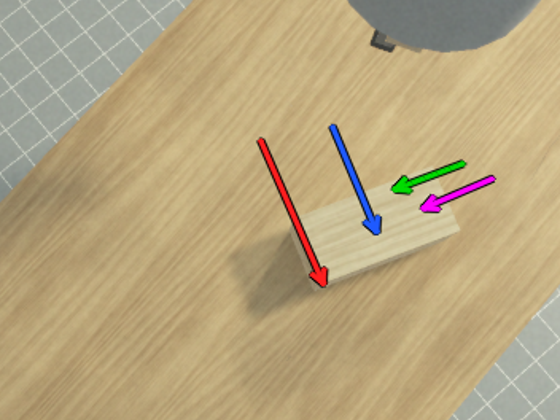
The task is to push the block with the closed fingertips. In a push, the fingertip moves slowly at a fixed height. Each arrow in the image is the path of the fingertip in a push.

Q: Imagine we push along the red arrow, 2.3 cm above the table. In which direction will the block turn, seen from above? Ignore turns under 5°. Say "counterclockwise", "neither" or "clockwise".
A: counterclockwise
